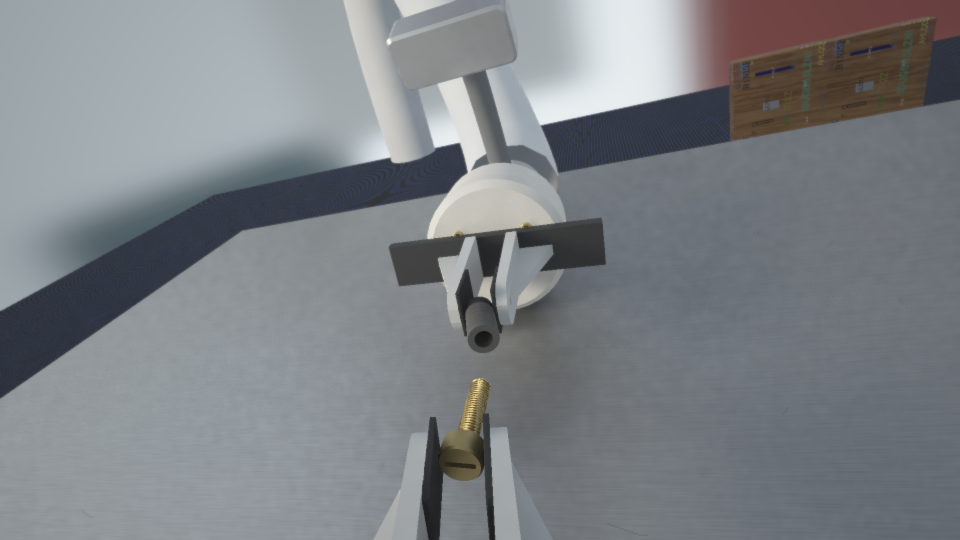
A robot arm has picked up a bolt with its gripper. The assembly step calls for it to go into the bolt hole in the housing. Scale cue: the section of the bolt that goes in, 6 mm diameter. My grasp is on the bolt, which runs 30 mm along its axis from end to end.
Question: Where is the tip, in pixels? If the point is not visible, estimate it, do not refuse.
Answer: [481, 385]
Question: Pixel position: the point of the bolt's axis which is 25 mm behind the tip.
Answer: [463, 450]
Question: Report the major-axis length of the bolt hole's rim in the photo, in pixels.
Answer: 19 px
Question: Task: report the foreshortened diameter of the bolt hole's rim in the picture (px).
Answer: 16 px
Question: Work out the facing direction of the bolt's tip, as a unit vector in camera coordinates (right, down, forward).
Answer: [0.17, -0.40, 0.90]
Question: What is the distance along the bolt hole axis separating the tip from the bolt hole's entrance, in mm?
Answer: 25.8 mm
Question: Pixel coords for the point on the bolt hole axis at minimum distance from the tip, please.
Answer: [490, 384]
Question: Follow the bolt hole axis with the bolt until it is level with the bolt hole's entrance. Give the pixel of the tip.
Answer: [475, 340]
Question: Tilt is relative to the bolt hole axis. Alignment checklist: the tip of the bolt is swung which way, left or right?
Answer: right
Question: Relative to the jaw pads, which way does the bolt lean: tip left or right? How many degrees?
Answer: Right, 11.1 deg
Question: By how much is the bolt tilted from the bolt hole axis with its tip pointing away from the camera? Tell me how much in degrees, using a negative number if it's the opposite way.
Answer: -0.7
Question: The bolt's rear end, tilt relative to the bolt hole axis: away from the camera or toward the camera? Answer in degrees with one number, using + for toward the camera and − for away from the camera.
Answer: -0.7
